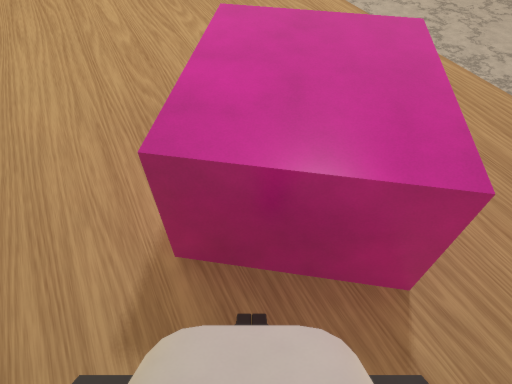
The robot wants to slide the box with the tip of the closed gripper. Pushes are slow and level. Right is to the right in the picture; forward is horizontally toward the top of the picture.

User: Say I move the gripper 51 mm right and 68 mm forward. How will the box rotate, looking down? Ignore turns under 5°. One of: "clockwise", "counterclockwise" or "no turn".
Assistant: counterclockwise

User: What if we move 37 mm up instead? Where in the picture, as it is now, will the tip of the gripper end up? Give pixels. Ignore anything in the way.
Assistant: (251, 293)

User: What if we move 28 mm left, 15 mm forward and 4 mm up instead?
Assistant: (194, 289)

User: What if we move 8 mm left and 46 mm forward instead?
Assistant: (238, 241)

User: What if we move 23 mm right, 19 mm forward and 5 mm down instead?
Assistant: (296, 291)
